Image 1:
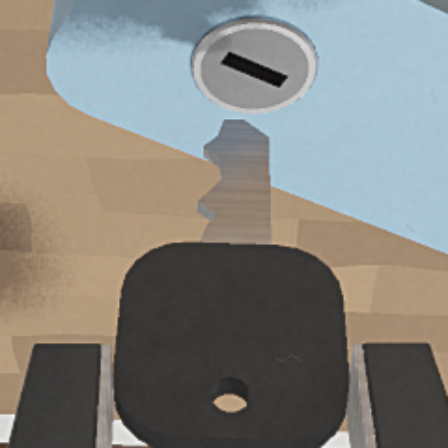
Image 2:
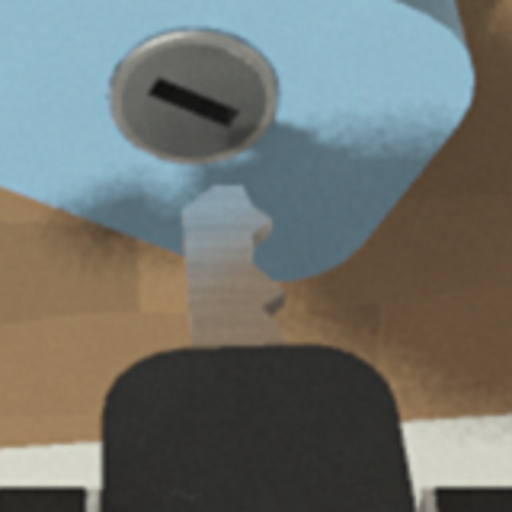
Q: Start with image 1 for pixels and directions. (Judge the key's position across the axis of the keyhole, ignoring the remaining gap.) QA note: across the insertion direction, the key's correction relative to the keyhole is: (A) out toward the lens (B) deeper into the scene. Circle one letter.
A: B
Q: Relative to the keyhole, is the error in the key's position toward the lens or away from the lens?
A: Toward the lens
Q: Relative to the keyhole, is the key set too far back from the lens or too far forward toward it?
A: Too far forward toward the lens, 1.7 mm.
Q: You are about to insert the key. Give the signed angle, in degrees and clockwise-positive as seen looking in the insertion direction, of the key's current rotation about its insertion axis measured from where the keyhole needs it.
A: -28°
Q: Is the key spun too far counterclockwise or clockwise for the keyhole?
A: Counterclockwise
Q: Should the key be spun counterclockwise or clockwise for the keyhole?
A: Clockwise
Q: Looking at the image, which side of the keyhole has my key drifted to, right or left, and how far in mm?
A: Left, 3.0 mm
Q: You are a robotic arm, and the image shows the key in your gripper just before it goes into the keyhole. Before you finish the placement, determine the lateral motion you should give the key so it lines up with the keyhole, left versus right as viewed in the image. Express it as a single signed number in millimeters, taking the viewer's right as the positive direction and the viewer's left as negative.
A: +3.0 mm
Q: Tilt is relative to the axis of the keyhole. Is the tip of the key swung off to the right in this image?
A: Yes.
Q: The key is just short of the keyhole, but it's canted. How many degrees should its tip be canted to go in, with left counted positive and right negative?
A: +2°
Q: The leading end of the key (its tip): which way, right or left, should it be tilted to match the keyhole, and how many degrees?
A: Left, 2°
